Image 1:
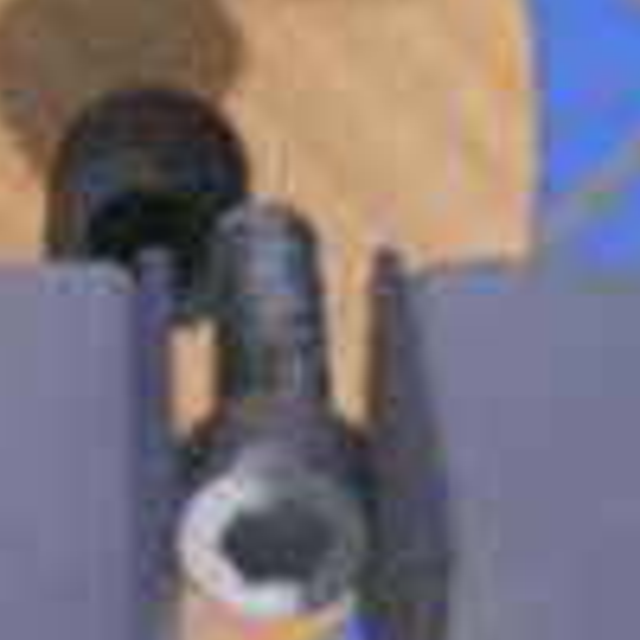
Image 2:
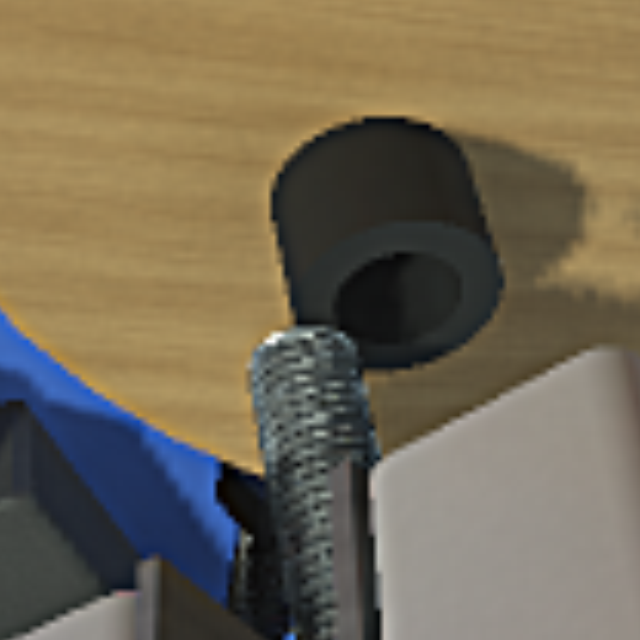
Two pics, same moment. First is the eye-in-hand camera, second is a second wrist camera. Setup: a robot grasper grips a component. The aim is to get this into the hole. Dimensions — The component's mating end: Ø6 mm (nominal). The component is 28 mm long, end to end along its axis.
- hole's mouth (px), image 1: (147, 245)
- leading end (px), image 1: (266, 248)
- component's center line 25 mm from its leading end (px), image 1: (274, 507)
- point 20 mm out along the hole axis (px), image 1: (135, 445)
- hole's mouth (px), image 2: (398, 299)
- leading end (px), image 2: (302, 360)
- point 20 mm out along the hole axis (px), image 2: (479, 612)
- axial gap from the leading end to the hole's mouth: 0.1 mm
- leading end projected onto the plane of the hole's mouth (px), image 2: (301, 358)
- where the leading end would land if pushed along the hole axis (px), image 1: (266, 246)
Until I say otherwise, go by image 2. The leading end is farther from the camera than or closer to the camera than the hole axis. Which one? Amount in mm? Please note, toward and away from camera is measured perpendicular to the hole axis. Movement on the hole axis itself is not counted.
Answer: farther, 2.8 mm
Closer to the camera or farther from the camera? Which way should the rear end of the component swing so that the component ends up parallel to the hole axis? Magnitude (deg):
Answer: 0 degrees
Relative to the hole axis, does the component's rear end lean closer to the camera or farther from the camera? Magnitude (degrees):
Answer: 0 degrees
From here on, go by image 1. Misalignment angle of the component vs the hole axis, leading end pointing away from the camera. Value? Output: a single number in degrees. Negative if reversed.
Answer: 0
